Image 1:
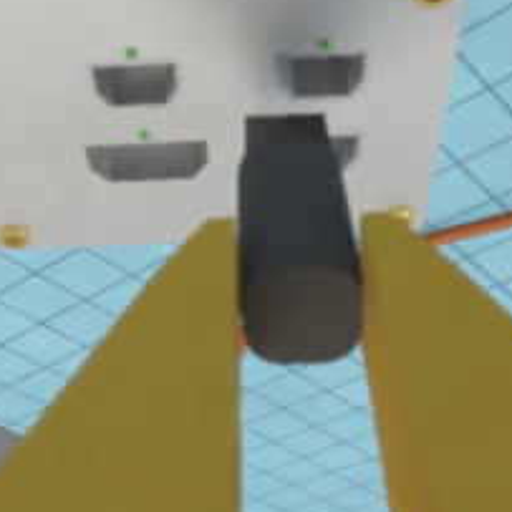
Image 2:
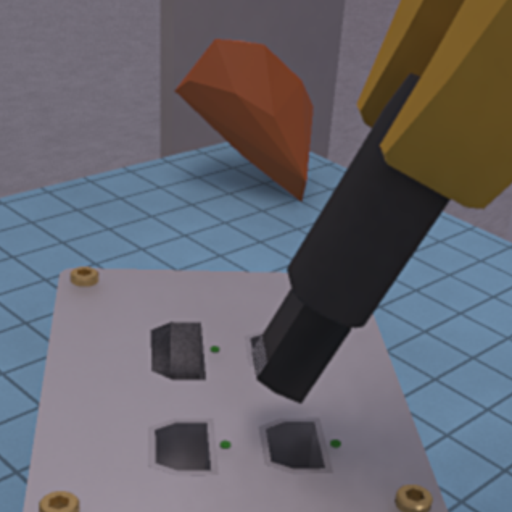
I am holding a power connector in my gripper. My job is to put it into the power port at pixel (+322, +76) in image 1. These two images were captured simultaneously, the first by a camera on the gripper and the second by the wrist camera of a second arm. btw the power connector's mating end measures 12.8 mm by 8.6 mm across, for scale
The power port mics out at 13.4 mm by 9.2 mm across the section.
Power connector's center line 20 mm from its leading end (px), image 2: [334, 282]
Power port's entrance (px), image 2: [294, 444]

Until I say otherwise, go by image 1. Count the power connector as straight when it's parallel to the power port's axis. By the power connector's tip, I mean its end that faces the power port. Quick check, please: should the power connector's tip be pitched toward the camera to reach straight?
Yes

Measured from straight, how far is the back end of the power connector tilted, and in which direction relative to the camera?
25.4°, toward the camera
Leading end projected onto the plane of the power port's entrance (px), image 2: [270, 421]
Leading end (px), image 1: [284, 138]
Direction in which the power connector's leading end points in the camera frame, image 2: [-0.51, 0.73, 0.46]
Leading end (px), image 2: [274, 375]
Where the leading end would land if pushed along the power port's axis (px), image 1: [281, 93]
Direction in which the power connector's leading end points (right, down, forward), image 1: [-0.01, -0.48, 0.88]
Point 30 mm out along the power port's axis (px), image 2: [310, 293]
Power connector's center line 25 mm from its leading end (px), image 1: [292, 208]
